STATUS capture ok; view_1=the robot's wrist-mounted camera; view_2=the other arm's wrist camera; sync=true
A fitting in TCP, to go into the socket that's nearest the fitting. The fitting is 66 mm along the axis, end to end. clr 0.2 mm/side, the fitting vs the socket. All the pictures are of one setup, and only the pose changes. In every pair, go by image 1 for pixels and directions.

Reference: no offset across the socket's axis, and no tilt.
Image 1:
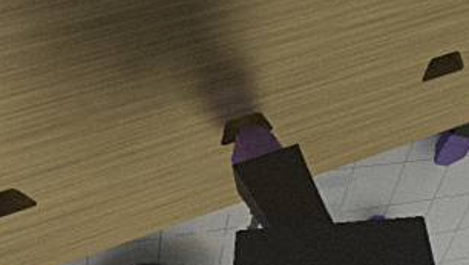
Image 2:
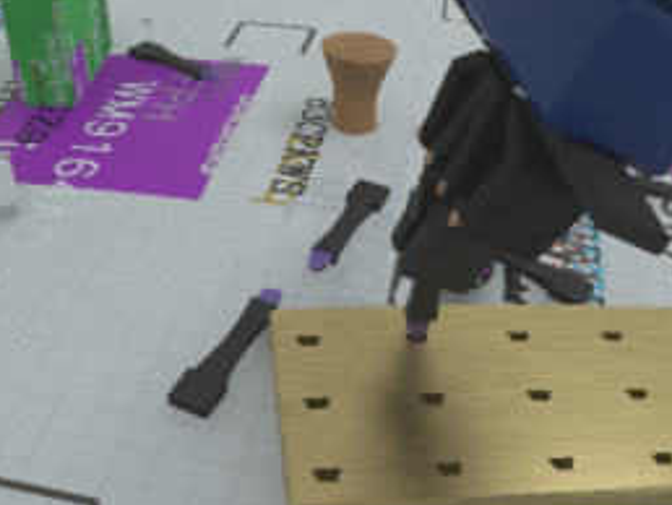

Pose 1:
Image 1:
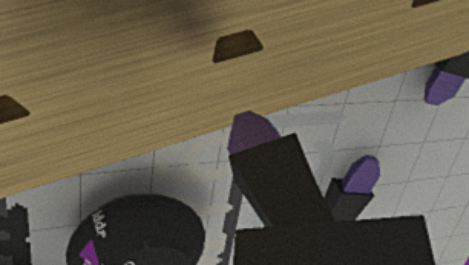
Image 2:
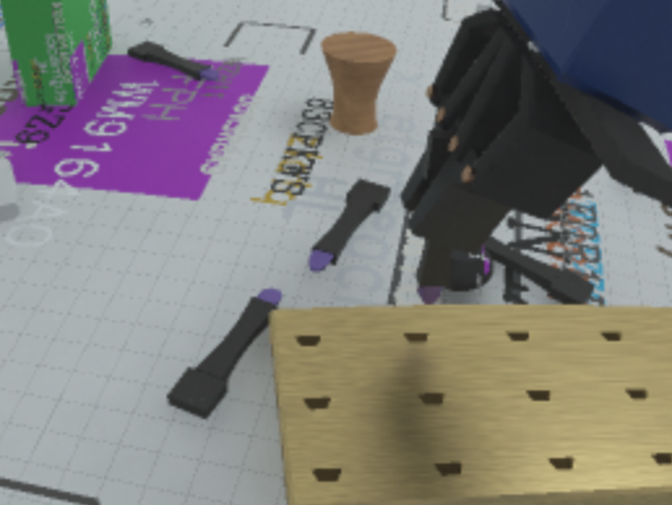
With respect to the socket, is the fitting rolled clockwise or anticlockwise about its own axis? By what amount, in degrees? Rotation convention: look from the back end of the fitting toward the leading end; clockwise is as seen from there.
1 degree anticlockwise

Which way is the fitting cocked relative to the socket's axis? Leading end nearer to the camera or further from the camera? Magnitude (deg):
3 degrees nearer

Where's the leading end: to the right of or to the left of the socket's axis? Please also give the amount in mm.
4.9 mm left
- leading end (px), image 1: (243, 117)
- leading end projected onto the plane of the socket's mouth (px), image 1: (220, 76)
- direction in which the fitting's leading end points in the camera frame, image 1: [-0.45, -0.69, 0.57]

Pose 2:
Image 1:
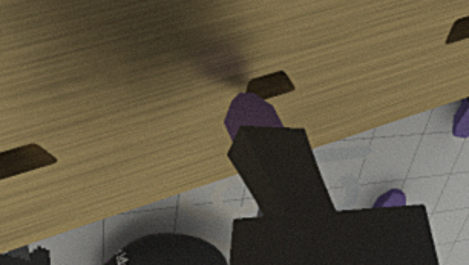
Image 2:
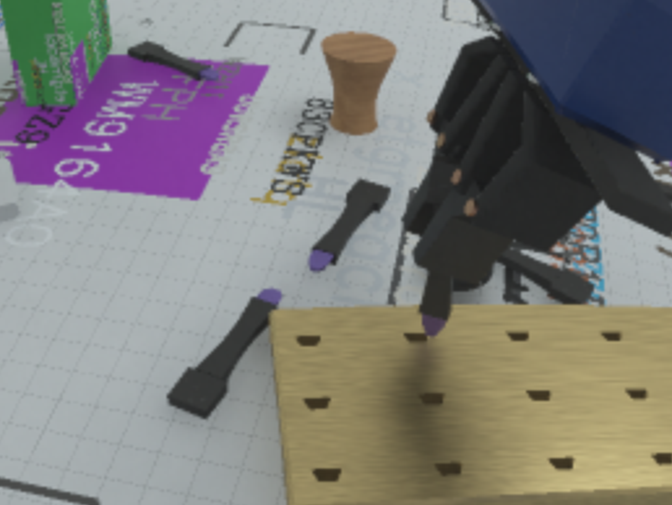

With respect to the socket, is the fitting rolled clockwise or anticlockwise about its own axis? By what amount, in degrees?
26 degrees clockwise

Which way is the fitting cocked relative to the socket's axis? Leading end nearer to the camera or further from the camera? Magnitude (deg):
7 degrees nearer

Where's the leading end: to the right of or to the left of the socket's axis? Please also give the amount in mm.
4.1 mm left
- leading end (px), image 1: (245, 97)
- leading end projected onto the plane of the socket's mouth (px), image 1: (240, 89)
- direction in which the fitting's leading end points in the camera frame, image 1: [-0.42, -0.74, 0.52]

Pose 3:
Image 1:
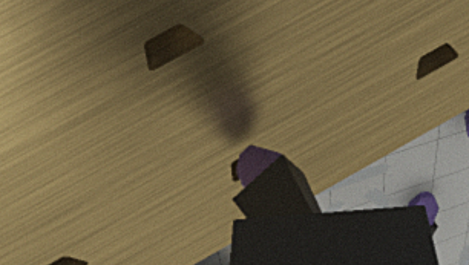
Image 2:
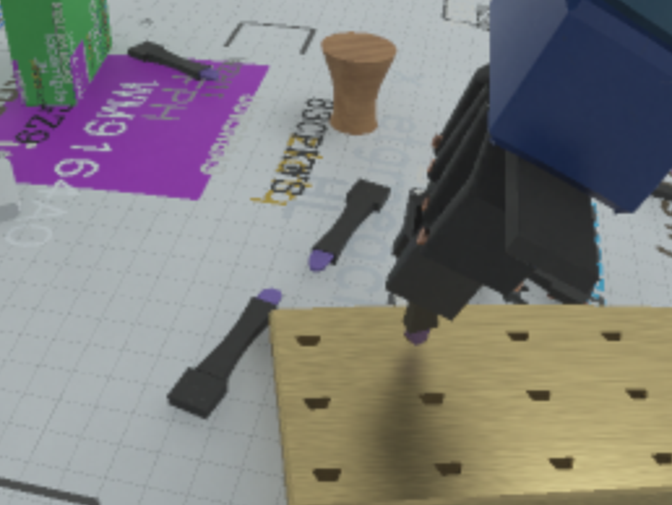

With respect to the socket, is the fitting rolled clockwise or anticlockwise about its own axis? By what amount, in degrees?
13 degrees anticlockwise

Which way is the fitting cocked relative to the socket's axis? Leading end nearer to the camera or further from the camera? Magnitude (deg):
5 degrees further
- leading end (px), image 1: (248, 152)
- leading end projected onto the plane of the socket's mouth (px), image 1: (244, 143)
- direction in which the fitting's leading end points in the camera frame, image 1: [-0.45, -0.58, 0.68]
